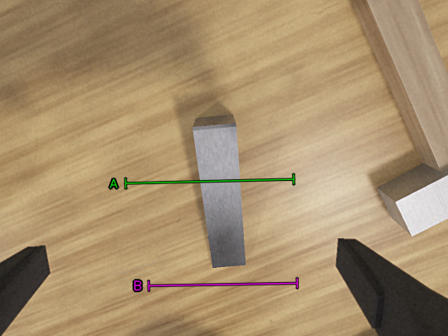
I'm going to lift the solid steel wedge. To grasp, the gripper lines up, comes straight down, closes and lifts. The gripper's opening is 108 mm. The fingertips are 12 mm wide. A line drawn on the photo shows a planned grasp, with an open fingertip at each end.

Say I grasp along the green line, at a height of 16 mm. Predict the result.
It's held firmly, and lifts cleanly.
